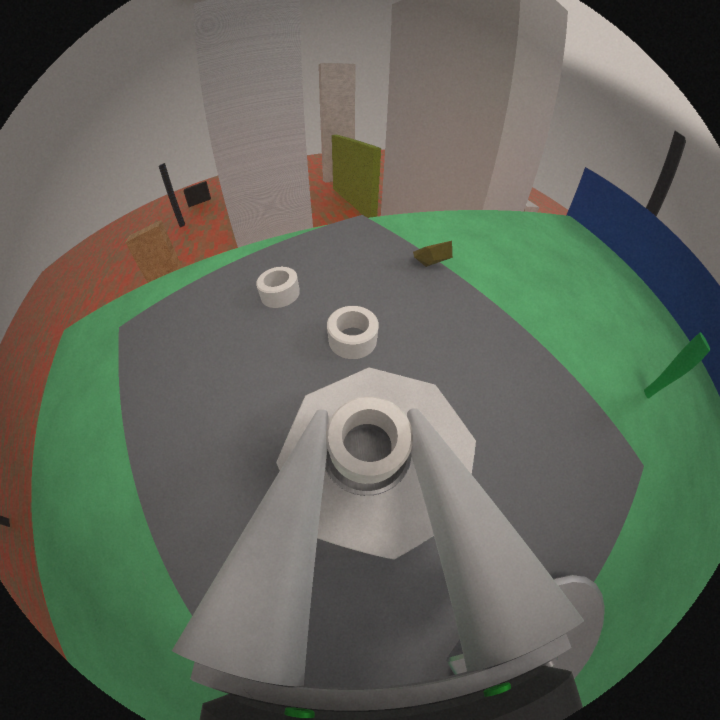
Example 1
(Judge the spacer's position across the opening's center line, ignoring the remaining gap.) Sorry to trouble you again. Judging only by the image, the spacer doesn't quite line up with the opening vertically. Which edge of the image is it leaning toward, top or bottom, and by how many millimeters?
Top, 1 mm
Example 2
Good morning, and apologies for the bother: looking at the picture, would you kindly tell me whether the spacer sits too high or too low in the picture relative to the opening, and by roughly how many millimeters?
Too high, by 1 mm
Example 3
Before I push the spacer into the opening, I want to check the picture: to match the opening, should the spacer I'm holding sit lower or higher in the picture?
lower
